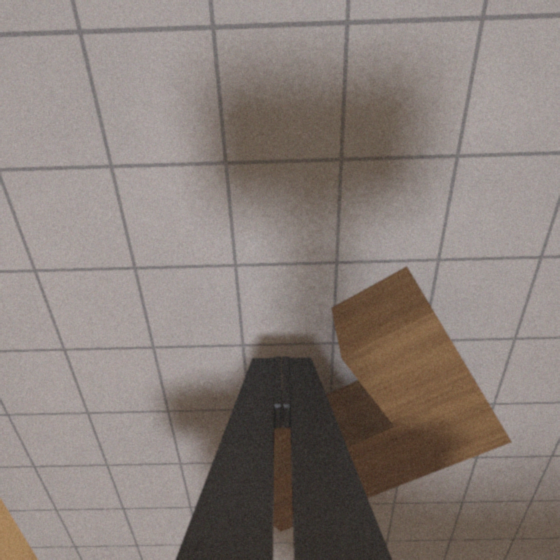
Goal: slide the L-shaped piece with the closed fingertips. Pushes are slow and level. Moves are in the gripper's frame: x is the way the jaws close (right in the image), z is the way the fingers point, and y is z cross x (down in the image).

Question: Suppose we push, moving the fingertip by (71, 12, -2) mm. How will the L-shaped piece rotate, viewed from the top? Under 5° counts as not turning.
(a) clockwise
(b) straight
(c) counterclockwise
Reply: a

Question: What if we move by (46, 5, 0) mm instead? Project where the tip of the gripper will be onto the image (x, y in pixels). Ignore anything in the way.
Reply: (425, 376)
